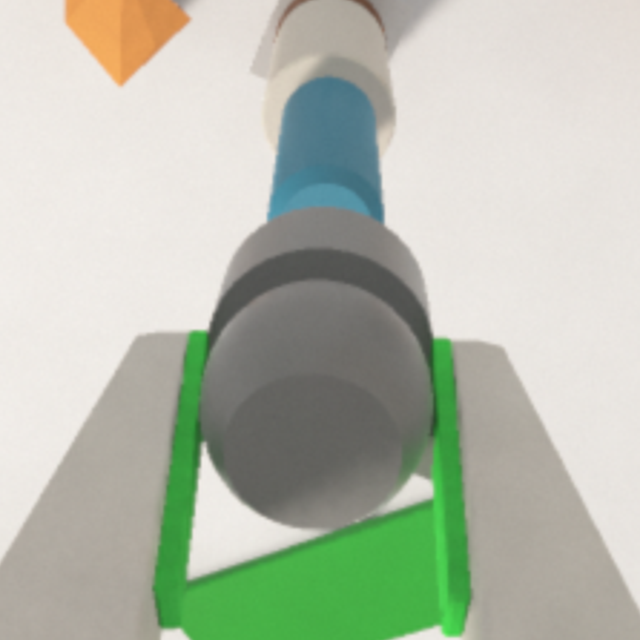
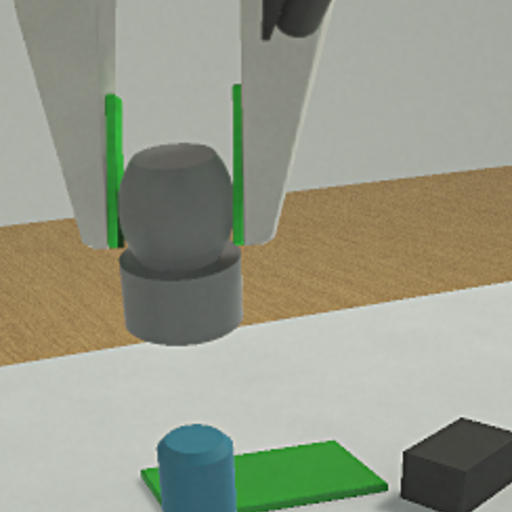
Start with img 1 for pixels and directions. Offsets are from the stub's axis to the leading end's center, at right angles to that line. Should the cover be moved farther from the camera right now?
Yes
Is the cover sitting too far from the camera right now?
No
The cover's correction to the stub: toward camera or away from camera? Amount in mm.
Away from camera, 2.7 mm.
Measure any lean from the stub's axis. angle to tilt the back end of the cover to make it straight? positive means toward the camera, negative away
-4.2°
